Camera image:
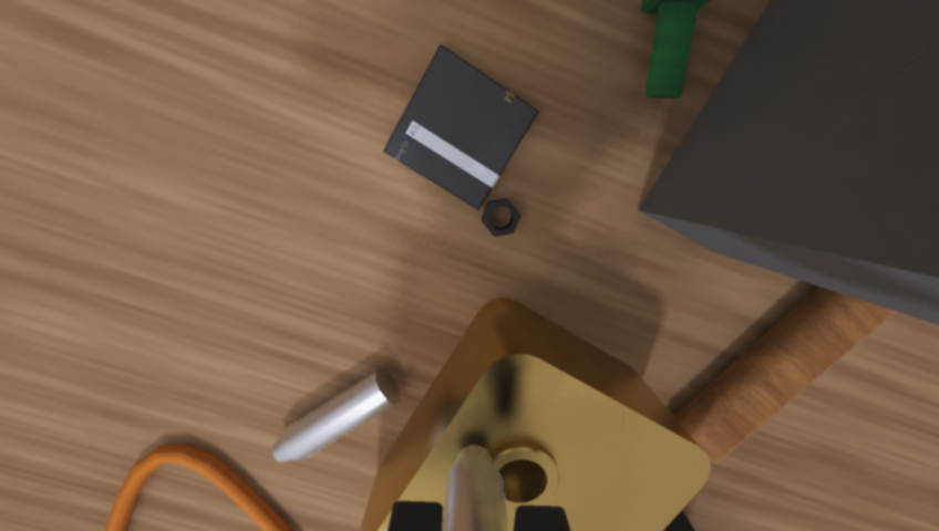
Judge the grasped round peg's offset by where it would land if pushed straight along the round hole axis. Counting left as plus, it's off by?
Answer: 10 mm
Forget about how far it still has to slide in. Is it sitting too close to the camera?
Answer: Yes
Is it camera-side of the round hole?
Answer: Yes.
